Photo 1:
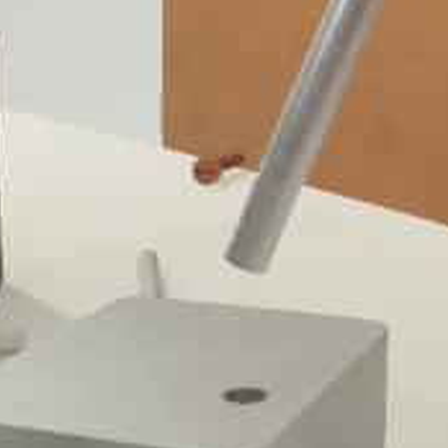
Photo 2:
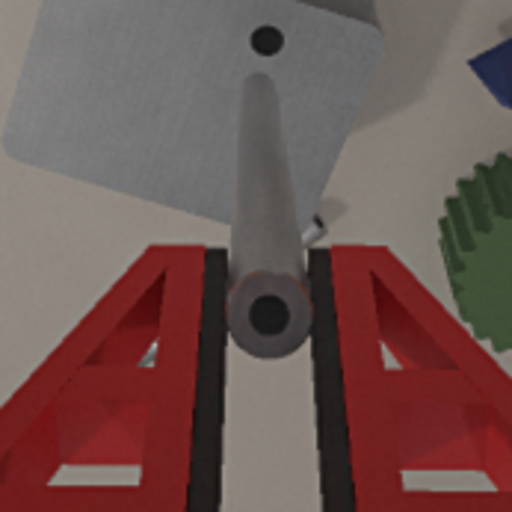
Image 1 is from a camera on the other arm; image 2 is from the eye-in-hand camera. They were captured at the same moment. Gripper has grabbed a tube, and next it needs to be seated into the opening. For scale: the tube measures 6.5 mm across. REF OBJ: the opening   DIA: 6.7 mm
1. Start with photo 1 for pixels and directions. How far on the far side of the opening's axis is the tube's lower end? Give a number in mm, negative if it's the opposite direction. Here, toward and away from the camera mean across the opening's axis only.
1.6
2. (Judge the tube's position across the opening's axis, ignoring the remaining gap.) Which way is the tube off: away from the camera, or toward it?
away
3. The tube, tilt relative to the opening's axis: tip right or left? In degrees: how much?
Left, 21 deg
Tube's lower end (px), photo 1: (245, 264)
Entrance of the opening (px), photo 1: (245, 395)
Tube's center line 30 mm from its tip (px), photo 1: (327, 67)
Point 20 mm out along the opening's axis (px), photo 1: (244, 260)
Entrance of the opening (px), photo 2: (267, 40)
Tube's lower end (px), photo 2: (258, 90)
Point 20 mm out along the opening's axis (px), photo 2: (268, 93)
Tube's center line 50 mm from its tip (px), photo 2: (261, 149)
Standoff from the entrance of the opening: 19.0 mm
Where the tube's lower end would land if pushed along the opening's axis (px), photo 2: (258, 41)
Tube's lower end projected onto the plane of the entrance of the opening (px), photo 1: (245, 391)
